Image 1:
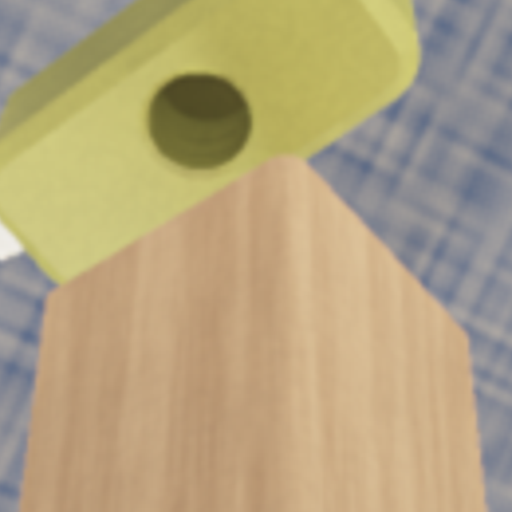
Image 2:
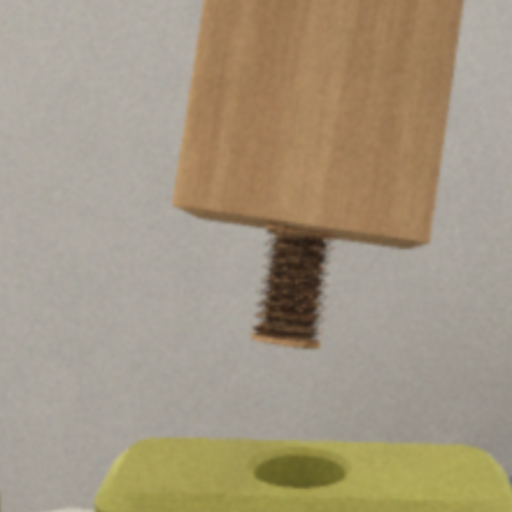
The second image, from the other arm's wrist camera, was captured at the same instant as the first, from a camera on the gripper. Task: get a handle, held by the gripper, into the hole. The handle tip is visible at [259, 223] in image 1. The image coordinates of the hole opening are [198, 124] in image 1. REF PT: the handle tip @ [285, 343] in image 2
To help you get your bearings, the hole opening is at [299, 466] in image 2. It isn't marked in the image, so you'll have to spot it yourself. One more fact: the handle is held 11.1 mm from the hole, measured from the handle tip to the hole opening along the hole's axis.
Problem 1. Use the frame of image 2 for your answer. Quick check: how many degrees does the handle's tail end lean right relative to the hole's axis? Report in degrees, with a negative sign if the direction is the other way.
8

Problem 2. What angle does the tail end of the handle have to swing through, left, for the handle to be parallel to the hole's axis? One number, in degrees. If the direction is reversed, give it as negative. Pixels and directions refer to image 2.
8
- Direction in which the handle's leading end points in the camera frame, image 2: [-0.15, 0.99, 0.01]

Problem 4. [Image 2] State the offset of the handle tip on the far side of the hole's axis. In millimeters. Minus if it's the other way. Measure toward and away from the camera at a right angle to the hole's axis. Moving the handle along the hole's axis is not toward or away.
7.0

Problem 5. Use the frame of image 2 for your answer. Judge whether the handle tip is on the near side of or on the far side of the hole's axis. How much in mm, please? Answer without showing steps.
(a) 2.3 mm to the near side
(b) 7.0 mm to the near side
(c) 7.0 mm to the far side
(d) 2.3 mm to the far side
c
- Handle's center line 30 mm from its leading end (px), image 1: [256, 489]
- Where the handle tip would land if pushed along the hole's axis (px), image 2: [283, 441]
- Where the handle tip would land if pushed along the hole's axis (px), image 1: [262, 169]
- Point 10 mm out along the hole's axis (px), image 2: [301, 373]

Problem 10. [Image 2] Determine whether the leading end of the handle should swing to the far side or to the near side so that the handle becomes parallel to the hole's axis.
Far side
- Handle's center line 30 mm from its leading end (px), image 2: [326, 66]
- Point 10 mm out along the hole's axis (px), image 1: [191, 170]
